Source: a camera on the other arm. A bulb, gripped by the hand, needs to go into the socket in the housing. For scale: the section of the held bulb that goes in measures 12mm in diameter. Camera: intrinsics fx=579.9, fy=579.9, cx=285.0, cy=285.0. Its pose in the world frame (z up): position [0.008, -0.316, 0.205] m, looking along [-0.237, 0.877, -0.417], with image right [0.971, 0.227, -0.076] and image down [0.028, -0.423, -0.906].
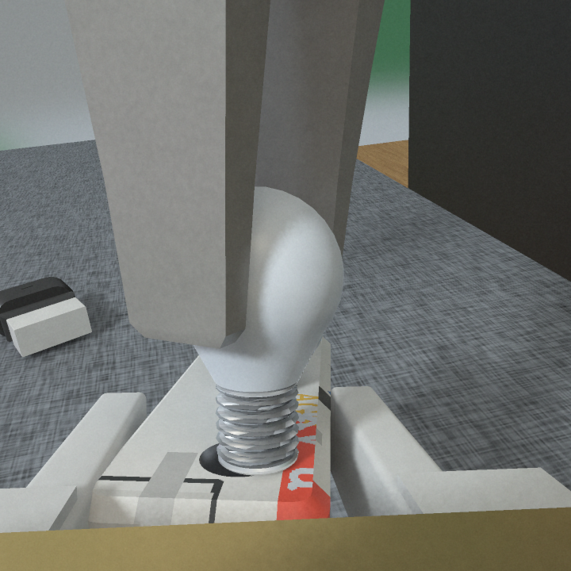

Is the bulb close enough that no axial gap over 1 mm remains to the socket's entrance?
Yes

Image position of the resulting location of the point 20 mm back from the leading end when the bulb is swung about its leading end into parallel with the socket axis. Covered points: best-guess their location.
[255, 322]

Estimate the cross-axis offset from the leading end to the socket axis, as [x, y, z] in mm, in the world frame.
[-2.7, 0.5, -0.1]

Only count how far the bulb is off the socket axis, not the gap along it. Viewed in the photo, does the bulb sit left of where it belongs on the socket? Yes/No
No

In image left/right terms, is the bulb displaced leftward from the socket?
No

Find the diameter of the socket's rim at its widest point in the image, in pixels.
85

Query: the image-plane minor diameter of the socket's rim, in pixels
37

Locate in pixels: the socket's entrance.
[241, 456]

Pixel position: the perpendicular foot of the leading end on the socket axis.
[241, 454]

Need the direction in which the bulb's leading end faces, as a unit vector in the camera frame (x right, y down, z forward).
[0.01, 0.99, 0.15]

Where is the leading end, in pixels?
[258, 457]

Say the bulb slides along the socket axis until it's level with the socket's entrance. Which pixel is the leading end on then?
[258, 460]

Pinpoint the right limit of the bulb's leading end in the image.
[297, 456]

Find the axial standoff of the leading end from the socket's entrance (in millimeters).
0.4

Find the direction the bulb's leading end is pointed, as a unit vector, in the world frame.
[0.00, -0.28, -0.96]

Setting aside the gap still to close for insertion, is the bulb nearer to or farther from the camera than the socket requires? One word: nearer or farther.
nearer

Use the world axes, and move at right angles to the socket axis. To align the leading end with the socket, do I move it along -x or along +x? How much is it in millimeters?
2.7 mm -x

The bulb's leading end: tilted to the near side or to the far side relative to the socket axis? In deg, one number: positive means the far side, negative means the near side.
0.0

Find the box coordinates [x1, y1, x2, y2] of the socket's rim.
[199, 439, 283, 477]
